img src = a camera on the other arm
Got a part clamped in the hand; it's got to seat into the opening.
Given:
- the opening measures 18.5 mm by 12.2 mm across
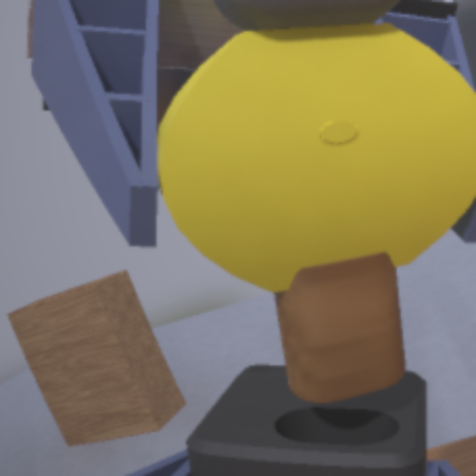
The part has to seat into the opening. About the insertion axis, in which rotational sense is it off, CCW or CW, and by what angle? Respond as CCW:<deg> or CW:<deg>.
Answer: CCW:28
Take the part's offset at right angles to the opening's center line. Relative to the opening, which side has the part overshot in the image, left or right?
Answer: Right
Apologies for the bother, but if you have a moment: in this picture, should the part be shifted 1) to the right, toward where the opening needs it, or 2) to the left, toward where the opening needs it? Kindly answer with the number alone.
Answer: 2
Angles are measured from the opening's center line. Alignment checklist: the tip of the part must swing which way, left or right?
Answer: left
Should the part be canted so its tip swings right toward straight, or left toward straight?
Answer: Left
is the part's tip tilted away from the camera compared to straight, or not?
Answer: yes
